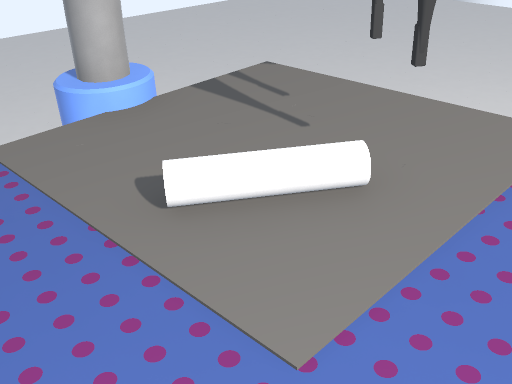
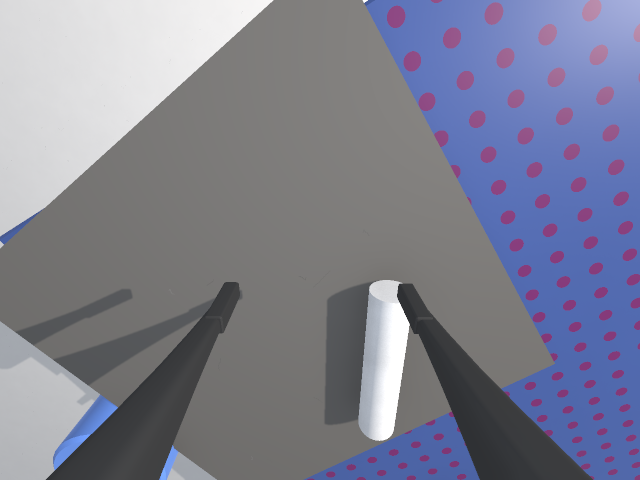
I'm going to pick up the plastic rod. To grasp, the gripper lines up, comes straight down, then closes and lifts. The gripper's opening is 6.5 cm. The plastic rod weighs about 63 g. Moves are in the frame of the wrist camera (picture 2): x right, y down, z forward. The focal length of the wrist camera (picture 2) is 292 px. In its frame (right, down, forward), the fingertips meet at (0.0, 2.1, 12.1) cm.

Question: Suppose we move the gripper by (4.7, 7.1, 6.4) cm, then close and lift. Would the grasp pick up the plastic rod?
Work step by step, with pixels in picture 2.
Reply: Open fingertips: (341, 385) and (444, 385)
Their height above the table: 3.6 cm
Way in: clear.
Between the pads: nothing. They close 0.8 cm short of it.
Answer: No

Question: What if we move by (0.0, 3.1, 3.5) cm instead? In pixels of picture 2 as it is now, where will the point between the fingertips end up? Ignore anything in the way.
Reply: (319, 337)

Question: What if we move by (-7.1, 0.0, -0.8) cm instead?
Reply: (135, 293)

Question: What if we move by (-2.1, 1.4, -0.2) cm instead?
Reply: (267, 325)
